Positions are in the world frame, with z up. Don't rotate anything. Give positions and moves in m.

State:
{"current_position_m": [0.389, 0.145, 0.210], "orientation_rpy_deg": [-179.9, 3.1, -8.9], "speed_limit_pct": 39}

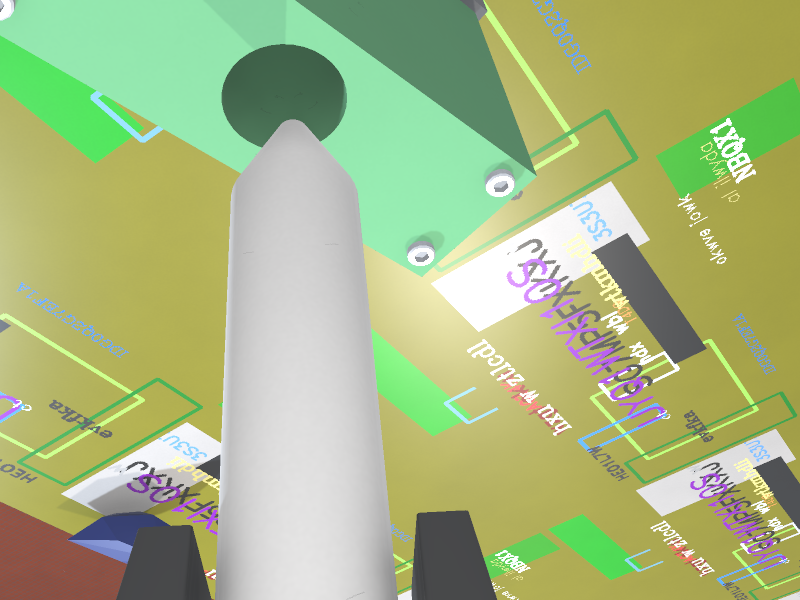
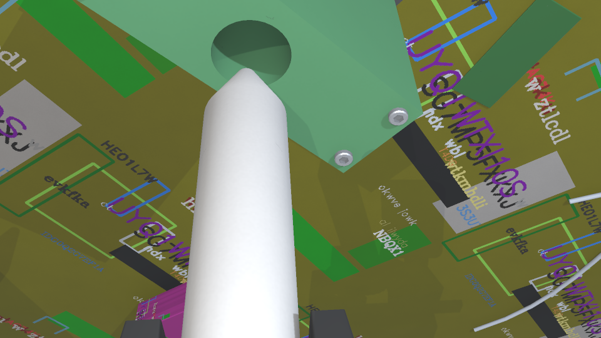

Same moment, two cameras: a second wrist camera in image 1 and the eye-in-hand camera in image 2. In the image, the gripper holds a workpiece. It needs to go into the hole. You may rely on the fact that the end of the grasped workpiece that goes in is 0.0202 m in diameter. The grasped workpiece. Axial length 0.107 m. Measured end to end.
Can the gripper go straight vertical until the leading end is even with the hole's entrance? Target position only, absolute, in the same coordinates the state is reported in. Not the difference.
[0.389, 0.145, 0.200]

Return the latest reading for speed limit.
39%
